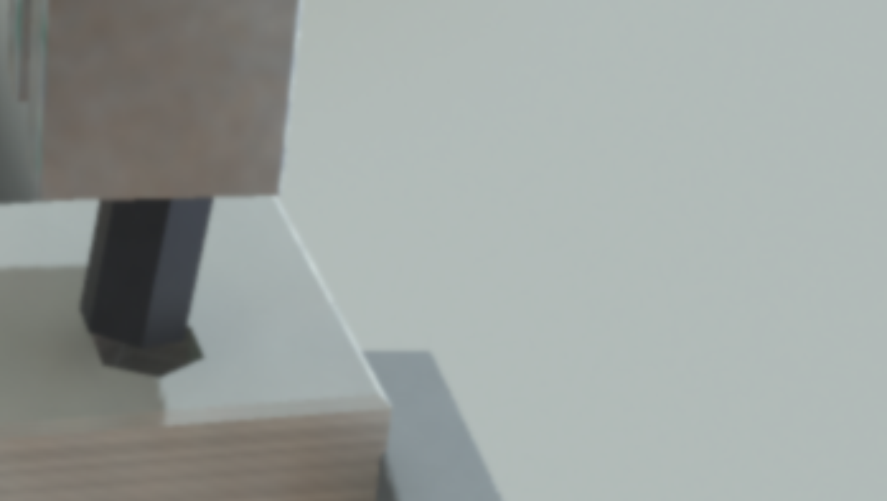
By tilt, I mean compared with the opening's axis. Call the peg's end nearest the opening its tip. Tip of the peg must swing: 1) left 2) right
2

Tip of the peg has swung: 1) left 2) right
1

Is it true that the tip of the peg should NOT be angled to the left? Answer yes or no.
yes

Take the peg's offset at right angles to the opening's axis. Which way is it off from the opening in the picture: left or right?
Left

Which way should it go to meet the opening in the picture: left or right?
Right

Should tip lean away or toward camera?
away

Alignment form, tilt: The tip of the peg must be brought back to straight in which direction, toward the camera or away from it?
The tip must be brought back 8.3° away from the camera.
